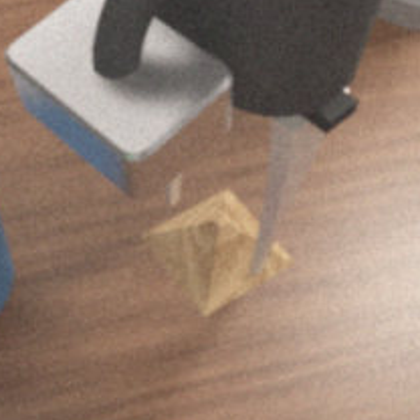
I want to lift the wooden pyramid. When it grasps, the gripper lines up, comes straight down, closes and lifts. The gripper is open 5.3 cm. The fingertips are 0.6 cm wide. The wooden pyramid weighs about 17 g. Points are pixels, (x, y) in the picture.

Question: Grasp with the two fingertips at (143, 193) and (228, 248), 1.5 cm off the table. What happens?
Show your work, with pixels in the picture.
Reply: Way in: a finger hits the wooden pyramid at (232, 243).
Answer: A finger hits the wooden pyramid on the way in.
